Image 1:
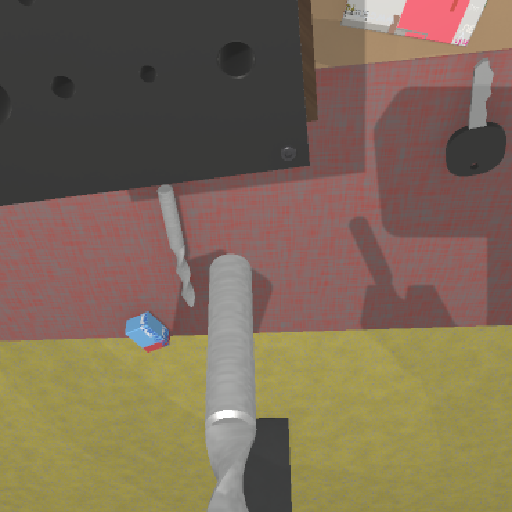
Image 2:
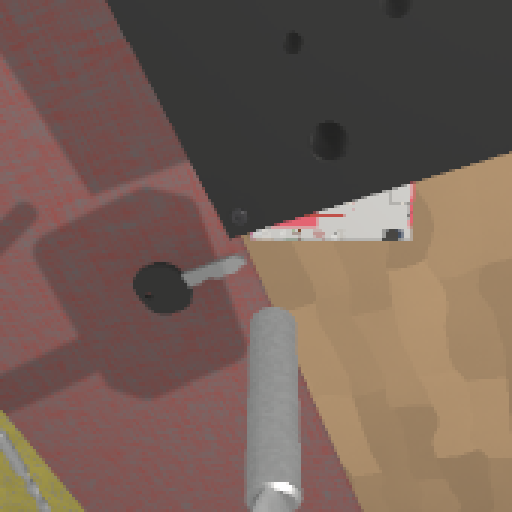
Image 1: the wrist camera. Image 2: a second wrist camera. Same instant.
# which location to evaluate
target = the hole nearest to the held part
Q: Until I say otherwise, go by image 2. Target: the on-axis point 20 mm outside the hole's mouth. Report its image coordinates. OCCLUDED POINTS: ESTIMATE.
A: [320, 189]
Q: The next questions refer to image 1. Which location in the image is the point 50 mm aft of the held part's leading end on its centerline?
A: [230, 486]
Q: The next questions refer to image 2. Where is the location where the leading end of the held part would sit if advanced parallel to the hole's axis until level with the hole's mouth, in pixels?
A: [311, 142]
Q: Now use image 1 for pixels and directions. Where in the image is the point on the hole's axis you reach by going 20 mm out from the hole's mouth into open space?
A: [235, 112]
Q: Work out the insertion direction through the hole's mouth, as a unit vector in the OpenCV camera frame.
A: [0.01, -0.86, 0.52]
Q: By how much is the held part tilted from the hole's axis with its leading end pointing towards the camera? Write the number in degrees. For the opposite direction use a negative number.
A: -8
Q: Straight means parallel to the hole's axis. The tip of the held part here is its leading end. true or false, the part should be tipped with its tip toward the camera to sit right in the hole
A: true
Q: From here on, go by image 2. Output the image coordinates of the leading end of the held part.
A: [273, 323]
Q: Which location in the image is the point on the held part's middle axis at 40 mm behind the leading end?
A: [273, 505]
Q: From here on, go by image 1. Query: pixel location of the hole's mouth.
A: [236, 60]
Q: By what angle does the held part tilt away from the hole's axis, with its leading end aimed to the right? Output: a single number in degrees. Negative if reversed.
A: -1
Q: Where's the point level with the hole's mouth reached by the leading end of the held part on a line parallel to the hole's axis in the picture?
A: [233, 76]
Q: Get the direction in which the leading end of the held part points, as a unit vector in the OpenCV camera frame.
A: [0.00, -0.78, 0.63]
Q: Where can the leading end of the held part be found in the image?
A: [230, 268]
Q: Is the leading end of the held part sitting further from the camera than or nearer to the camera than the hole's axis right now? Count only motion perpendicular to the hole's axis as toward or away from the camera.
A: Further
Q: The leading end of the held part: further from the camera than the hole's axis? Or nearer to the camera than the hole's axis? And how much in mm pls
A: Further, 4.1 mm
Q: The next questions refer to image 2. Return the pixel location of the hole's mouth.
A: [329, 142]
